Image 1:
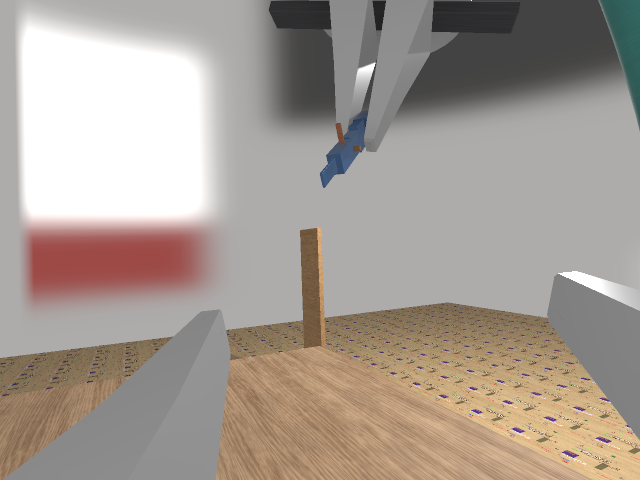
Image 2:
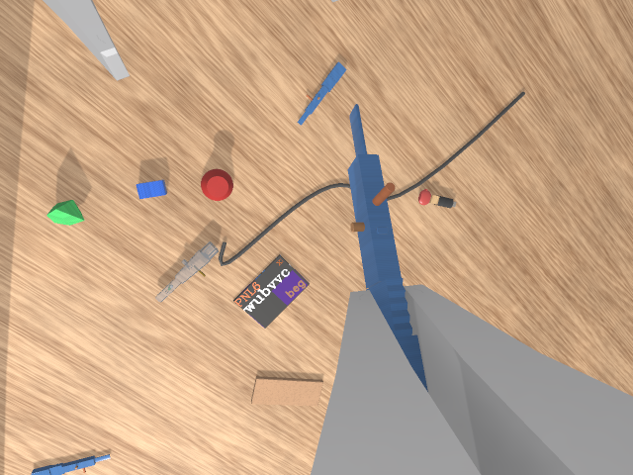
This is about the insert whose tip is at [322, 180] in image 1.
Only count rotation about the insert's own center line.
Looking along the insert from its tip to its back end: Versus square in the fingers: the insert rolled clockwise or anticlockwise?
Anticlockwise
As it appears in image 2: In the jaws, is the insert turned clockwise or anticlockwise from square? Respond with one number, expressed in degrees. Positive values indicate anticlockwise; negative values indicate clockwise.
-14
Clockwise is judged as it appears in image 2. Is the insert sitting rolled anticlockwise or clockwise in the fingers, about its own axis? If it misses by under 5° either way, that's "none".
Clockwise
